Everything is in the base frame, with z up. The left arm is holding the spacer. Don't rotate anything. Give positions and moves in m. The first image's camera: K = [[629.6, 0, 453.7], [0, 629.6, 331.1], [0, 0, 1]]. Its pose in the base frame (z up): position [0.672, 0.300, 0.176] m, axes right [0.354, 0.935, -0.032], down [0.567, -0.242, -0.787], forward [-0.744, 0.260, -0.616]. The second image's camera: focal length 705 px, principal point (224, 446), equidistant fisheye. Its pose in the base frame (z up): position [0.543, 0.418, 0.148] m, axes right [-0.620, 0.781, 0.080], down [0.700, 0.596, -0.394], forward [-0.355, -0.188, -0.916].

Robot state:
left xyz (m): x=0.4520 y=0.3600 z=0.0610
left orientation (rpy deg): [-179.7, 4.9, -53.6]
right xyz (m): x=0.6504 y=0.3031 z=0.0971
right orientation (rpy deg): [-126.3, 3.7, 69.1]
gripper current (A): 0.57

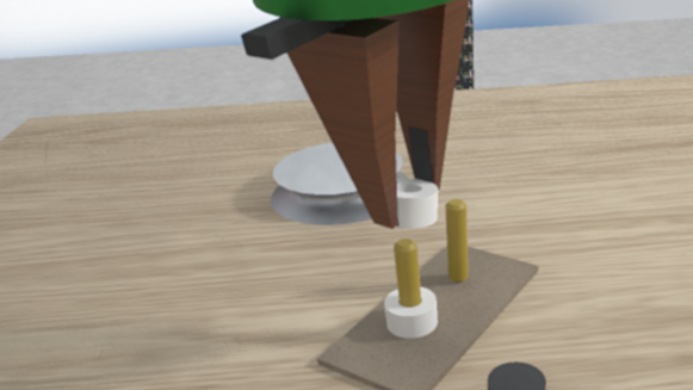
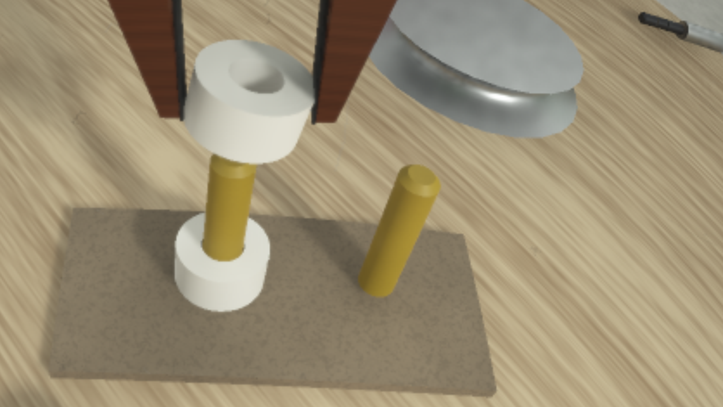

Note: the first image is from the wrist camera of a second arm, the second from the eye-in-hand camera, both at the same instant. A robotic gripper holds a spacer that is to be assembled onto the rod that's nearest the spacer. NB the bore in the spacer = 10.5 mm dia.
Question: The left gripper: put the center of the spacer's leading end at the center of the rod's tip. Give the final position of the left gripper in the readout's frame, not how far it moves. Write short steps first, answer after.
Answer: Now at x=0.4520 y=0.3600 z=0.0610
Move by x=-0.0019 y=-0.0018 z=-0.0117
x: 0.4520 - 0.0019 = 0.4501
y: 0.3600 - 0.0018 = 0.3582
z: 0.0610 - 0.0117 = 0.0493
=> x=0.4501 y=0.3582 z=0.0493
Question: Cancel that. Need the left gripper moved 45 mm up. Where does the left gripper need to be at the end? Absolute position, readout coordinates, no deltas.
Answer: x=0.4520 y=0.3600 z=0.1060
